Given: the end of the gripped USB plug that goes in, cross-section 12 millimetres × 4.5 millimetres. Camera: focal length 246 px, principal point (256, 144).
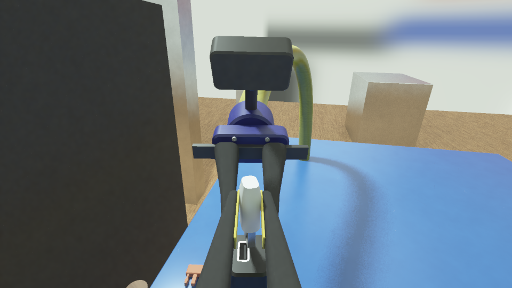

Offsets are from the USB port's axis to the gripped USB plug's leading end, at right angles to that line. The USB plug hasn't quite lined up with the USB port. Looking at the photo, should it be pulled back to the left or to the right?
It should be pulled back to the left.

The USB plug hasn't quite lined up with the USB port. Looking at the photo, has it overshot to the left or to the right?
It has overshot to the right.

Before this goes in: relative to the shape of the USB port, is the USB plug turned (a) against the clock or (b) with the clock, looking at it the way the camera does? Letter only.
a

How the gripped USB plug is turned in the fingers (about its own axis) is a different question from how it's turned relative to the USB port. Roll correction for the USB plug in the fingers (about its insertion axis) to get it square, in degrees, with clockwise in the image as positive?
12°

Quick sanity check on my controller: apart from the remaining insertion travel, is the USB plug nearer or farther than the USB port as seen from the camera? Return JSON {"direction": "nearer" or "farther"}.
{"direction": "farther"}

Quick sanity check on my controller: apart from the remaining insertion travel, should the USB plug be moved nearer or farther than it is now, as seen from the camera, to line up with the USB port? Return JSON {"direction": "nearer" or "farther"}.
{"direction": "nearer"}
